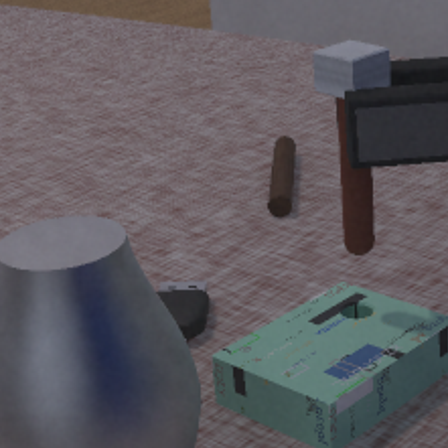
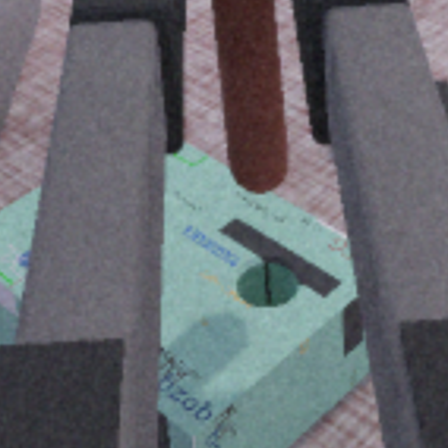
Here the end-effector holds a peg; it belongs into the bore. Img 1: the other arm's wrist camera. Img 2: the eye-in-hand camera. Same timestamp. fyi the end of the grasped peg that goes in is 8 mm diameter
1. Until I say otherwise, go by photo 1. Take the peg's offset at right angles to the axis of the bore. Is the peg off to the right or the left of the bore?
It's off to the right.
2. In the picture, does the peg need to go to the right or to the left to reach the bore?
It needs to go to the left.
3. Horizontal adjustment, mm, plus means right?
-1.3 mm
